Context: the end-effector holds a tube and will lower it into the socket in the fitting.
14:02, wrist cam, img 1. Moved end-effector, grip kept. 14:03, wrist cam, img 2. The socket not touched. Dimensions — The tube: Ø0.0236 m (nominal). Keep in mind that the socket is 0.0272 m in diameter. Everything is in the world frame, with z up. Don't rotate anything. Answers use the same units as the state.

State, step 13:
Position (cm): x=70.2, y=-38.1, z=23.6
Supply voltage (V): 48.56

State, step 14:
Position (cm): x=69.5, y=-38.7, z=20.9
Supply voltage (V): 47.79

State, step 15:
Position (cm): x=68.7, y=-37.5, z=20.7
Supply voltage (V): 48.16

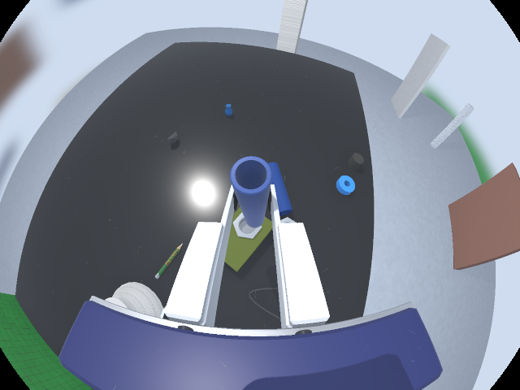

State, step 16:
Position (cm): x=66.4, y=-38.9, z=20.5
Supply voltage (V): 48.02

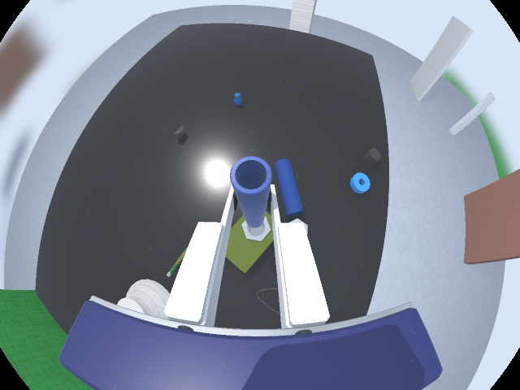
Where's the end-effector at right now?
x=66.4, y=-38.9, z=20.5
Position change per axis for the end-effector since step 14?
x=-3.1, y=-0.2, z=-0.4
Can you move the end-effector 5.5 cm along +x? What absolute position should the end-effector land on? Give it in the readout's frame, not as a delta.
x=71.9, y=-38.9, z=20.5
